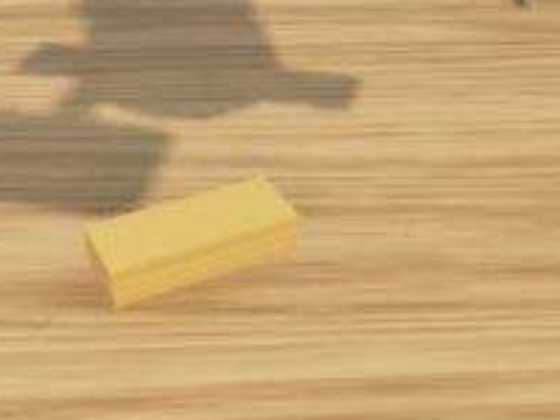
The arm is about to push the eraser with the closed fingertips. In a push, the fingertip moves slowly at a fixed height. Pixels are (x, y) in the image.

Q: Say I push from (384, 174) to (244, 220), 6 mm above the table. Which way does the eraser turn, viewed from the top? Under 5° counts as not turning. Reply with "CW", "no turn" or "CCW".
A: no turn
